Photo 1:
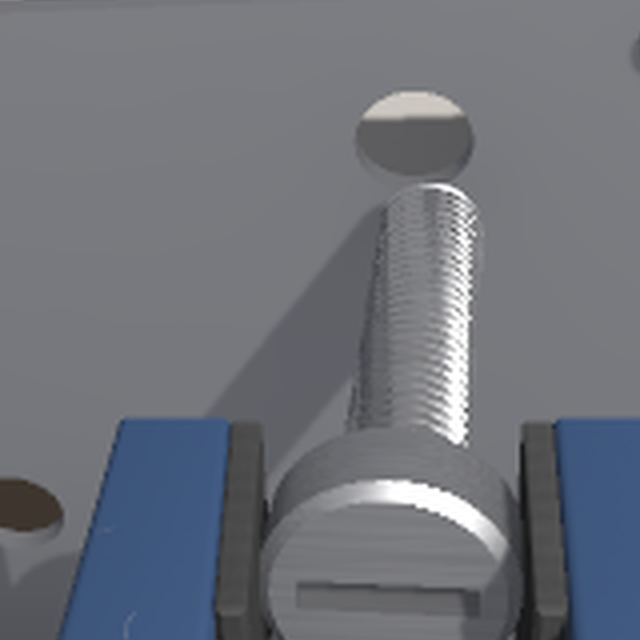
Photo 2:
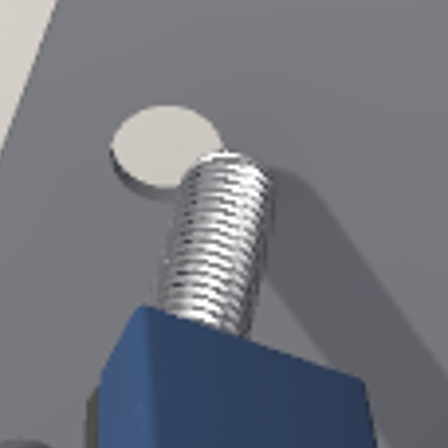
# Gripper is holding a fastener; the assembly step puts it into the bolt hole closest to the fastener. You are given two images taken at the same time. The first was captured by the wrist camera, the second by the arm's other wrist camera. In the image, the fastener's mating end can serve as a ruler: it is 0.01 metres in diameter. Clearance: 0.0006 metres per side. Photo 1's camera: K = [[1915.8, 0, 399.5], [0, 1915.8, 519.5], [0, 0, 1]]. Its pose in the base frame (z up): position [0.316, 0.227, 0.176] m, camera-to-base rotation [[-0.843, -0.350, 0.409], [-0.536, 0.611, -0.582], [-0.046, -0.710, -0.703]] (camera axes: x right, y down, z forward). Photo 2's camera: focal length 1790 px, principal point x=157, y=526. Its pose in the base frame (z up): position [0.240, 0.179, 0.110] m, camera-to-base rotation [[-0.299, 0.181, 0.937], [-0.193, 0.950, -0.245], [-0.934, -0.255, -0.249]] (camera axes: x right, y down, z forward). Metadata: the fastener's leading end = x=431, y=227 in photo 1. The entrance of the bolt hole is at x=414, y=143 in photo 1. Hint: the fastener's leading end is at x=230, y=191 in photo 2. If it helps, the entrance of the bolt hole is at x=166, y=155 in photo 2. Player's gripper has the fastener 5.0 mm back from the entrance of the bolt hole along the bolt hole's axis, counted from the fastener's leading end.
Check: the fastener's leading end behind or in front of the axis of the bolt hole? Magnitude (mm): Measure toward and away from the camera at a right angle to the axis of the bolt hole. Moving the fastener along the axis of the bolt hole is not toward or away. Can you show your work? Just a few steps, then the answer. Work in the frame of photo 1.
Photo 1: tip at x=431, y=227, bolt hole at x=414, y=143
Photo 2: tip at x=230, y=191, bolt hole at x=166, y=155
Let g be the gap along the axis, d the offset away from photo 1's camera, and s the offset to the right in photo 1
s ≈ 1.6 mm
In photo 1 it looks 7.9 mm out along the axis: 0.55 g + 0.83 d - 0.01 s = 7.9
In photo 2 it looks 6.3 mm across the axis (right is positive): 0.92 d + 0.39 s = 6.3
Solving: g = 5.1 mm, d = 6.2 mm
Final answer: behind, 6.2 mm

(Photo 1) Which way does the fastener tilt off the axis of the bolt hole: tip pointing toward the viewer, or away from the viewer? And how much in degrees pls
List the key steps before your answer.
If it were straight, the fastener would be seen about 36° from end-on
It's seen about 27° from end-on
Its tail end leans 36 - 27 = 9° toward the viewer, so its tip points away from the viewer
Final answer: away, 9°
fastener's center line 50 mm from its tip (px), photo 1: x=395, y=538
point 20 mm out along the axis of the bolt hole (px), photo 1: x=415, y=272
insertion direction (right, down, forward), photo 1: [0.00, -0.70, 0.71]
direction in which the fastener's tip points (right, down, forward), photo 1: [0.07, -0.58, 0.81]
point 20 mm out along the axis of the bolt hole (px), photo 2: x=167, y=275
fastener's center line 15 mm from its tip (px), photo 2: x=207, y=282
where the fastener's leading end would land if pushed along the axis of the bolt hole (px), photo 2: x=229, y=162
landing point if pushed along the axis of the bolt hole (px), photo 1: x=431, y=196
